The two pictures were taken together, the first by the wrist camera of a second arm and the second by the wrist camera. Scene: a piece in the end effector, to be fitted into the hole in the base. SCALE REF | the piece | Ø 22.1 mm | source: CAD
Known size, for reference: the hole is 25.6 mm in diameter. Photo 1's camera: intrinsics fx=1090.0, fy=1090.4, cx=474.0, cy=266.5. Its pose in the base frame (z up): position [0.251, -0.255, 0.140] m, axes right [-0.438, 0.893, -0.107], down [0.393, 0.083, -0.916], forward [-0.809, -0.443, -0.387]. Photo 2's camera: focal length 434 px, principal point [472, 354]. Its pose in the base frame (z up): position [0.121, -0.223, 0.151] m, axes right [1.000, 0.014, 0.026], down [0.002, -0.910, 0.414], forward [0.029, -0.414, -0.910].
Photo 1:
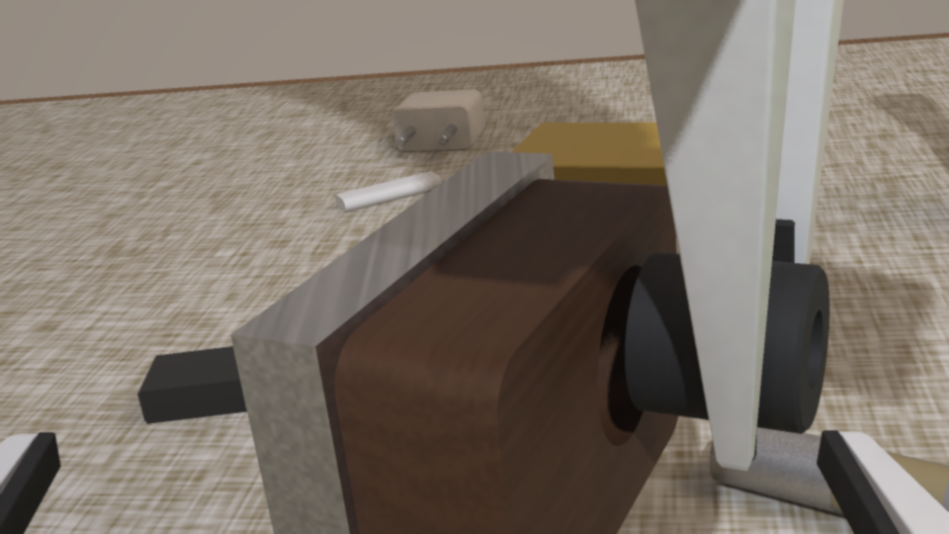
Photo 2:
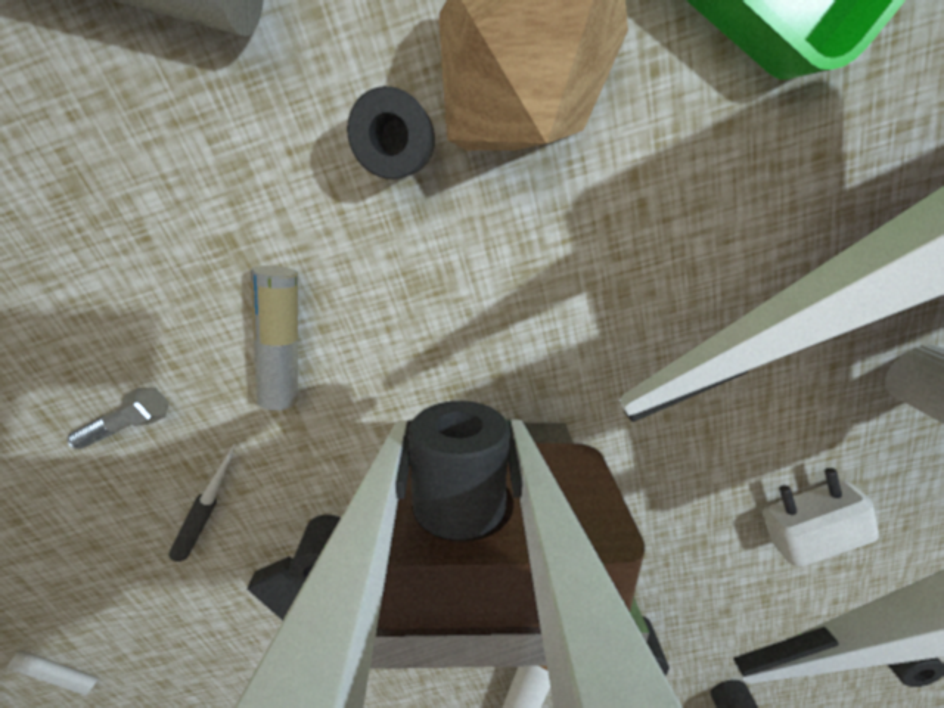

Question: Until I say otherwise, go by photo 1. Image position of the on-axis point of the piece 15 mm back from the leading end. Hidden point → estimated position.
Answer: [760, 343]
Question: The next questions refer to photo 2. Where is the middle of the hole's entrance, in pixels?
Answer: [463, 501]
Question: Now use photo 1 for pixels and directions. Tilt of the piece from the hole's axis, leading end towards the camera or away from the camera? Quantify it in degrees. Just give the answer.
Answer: 0 degrees
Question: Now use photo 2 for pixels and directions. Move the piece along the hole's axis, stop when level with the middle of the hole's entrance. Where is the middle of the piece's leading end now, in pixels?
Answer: [459, 512]
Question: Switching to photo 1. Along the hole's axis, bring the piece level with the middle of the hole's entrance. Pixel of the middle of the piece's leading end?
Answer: [629, 328]
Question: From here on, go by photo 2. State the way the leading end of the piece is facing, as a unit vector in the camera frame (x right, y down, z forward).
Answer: [-0.01, 0.91, 0.41]
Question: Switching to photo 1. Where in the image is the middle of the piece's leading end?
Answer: [651, 331]
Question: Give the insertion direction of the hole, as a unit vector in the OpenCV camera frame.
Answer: [-0.89, -0.08, 0.44]
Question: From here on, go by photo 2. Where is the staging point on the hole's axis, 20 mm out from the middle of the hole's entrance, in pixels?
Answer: [463, 434]
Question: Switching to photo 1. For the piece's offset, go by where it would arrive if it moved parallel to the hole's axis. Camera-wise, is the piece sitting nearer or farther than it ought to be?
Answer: nearer
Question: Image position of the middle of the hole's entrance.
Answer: [629, 355]
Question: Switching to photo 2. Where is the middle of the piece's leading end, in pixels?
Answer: [459, 502]
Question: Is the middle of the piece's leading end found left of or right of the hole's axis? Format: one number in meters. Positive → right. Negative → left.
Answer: -0.0010
